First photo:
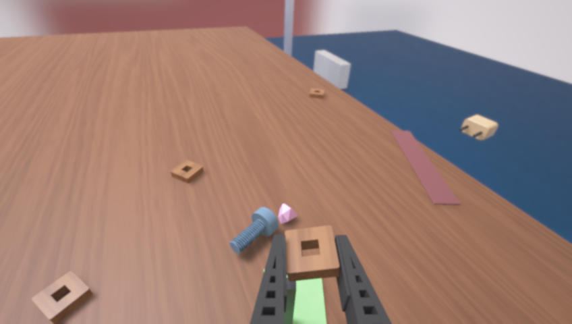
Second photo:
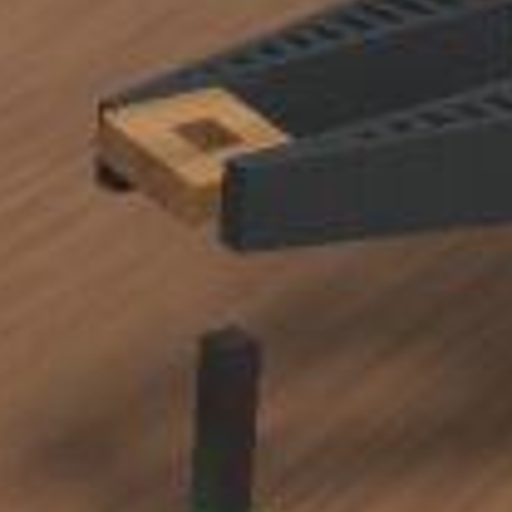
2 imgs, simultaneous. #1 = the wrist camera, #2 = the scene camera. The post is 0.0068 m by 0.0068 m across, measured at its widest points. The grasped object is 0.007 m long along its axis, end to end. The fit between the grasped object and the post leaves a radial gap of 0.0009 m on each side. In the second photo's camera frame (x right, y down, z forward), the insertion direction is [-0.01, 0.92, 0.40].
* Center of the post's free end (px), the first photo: (289, 283)
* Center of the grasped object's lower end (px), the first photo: (311, 256)
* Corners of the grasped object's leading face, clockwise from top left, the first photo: (287, 239), (332, 234), (340, 276), (288, 282)
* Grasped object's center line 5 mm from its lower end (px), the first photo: (310, 250)
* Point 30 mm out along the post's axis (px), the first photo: (292, 249)
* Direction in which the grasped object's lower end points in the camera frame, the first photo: [0.15, 0.79, 0.59]
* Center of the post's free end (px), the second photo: (230, 337)
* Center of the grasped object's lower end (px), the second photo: (198, 175)
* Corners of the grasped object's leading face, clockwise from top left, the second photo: (92, 154), (210, 126), (305, 197), (186, 228)
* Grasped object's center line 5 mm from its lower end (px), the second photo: (204, 147)
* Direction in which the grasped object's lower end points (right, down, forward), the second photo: [-0.11, 0.83, 0.54]
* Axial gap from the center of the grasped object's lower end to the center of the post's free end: 24 mm
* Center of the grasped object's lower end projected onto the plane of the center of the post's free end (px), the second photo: (190, 317)
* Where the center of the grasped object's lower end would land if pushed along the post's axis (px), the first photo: (307, 283)
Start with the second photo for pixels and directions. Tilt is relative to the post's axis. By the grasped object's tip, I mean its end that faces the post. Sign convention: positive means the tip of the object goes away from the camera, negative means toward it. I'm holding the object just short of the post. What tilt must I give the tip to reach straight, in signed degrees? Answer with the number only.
-8.4
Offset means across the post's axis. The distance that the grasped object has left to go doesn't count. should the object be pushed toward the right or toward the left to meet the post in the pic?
toward the right
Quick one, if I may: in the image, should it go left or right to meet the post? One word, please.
right
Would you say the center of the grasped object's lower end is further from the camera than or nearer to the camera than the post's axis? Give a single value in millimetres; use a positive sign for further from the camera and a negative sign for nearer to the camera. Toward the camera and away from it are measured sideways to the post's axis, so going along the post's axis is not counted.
7
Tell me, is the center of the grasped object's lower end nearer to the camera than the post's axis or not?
No
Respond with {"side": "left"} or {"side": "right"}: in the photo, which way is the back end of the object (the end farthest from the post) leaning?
{"side": "right"}
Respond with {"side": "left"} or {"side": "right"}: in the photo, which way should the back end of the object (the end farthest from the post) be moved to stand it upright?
{"side": "left"}
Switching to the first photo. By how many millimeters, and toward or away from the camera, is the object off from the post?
2 mm away from the camera.
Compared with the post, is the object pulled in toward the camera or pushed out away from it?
Pushed out
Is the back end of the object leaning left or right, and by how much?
Left, 10.8°
